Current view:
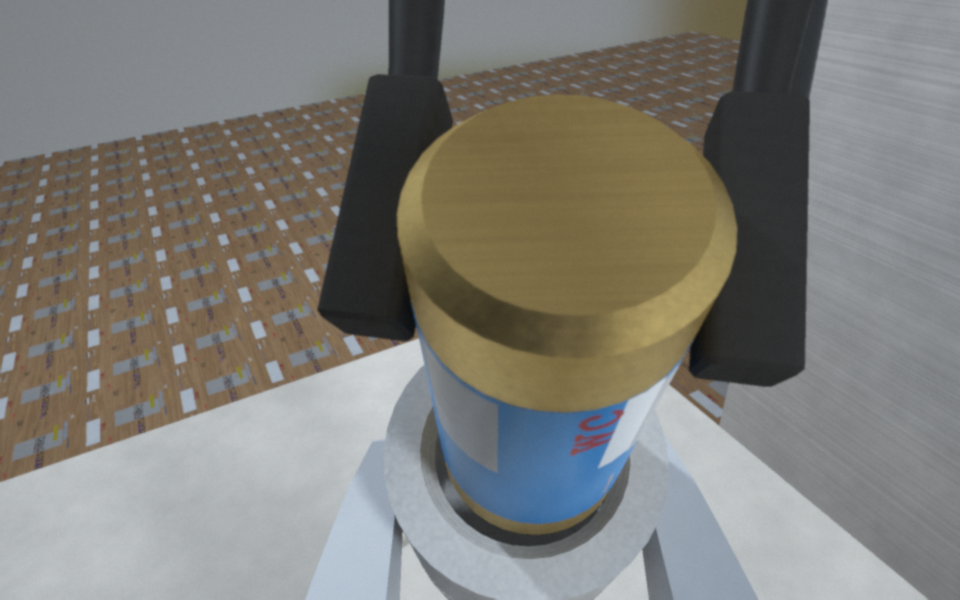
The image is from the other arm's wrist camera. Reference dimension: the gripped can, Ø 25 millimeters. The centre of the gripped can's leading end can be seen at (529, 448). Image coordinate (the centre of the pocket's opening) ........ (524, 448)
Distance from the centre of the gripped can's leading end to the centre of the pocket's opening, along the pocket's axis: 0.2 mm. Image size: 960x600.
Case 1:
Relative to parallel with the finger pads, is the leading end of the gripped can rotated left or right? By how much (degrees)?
3° left
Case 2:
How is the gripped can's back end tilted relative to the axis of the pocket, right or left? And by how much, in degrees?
0°
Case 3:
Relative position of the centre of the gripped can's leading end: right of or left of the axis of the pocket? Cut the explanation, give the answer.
Right
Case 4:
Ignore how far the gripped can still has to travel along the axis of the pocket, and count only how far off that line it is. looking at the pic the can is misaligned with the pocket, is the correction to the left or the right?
to the left
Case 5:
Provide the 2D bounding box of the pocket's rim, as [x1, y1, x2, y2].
[434, 367, 616, 542]
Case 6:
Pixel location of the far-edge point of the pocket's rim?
(535, 367)
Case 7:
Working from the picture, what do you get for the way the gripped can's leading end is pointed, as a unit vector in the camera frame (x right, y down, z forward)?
[0.03, 0.53, 0.85]
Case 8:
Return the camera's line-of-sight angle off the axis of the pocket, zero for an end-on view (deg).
20
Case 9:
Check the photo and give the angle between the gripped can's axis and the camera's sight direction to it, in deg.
20
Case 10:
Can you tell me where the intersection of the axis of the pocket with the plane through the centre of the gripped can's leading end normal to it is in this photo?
(524, 447)
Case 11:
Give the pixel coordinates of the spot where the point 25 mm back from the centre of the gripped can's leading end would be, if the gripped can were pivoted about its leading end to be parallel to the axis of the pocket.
(540, 373)
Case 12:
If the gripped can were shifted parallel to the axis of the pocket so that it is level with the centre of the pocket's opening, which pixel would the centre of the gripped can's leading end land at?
(529, 449)
